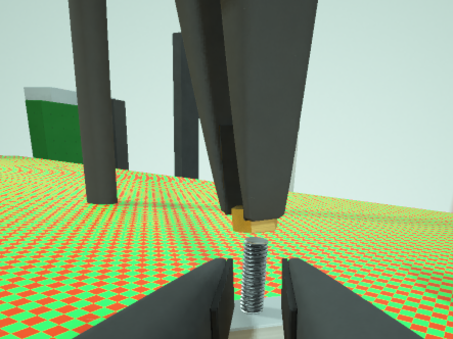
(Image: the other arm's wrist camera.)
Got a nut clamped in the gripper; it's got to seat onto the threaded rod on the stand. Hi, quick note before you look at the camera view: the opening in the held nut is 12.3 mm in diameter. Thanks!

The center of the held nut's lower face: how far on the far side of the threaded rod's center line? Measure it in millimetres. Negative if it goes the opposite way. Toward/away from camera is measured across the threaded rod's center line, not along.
+0.5
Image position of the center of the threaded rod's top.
[256, 239]
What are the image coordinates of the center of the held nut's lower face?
[255, 229]
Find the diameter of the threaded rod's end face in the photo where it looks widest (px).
25 px
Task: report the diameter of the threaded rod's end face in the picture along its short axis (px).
6 px
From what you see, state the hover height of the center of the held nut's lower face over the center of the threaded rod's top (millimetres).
4.9 mm
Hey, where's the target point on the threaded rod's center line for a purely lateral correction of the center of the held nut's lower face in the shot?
[256, 229]
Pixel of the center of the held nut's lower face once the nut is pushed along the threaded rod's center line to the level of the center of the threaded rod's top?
[255, 239]
